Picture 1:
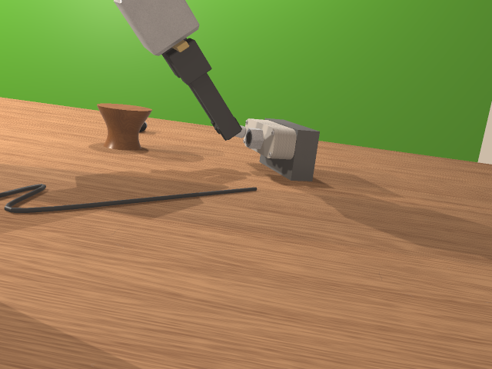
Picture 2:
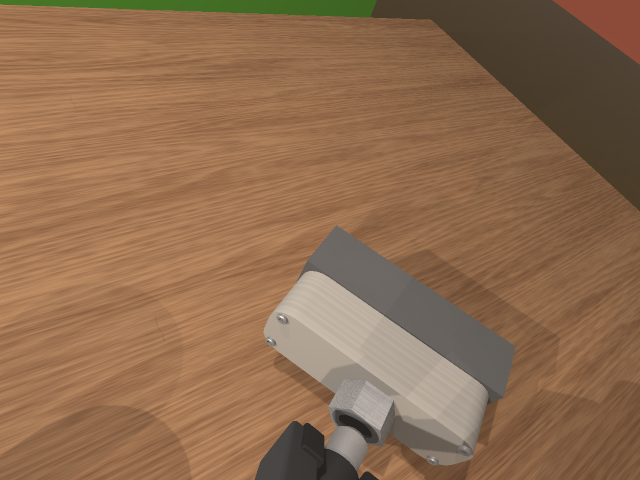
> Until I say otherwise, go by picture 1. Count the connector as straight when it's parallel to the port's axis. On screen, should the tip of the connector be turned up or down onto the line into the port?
up

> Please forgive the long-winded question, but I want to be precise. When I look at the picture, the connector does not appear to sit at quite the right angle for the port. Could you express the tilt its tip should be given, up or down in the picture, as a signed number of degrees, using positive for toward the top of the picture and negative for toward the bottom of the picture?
+11.3°

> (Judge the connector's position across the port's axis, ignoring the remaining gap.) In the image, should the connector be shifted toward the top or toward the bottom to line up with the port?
Toward the bottom

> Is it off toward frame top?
Yes

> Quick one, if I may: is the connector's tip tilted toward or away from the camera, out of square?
Toward
